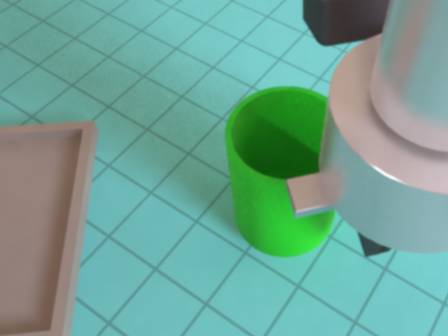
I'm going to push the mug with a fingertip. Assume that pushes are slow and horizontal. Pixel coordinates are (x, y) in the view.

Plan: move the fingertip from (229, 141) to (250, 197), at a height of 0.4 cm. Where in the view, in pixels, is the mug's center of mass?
(293, 175)

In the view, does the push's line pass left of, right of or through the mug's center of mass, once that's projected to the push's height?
Left of it

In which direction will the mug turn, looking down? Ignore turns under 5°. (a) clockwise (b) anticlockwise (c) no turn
b
